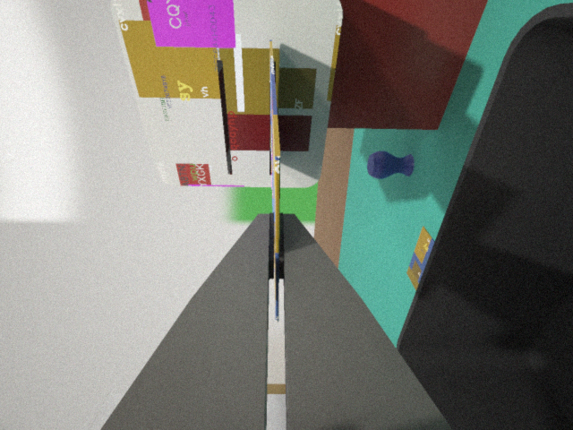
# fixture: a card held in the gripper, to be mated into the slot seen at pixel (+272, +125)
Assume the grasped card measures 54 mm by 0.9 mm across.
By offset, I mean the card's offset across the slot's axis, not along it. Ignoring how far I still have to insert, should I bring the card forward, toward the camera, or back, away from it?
I should bring it back.

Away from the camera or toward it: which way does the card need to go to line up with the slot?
away

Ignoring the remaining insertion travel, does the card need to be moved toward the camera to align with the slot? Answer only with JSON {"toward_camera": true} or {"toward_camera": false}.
{"toward_camera": false}

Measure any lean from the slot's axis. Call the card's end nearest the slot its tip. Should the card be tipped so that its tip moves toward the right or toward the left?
Its tip should move toward the right.

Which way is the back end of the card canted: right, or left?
It's canted right.

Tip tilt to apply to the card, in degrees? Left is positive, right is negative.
-2°
